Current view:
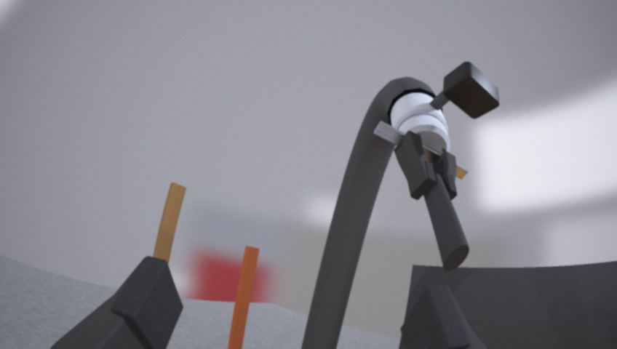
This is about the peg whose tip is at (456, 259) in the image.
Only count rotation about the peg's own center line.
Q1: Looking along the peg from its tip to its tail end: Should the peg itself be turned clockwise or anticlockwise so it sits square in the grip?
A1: Clockwise
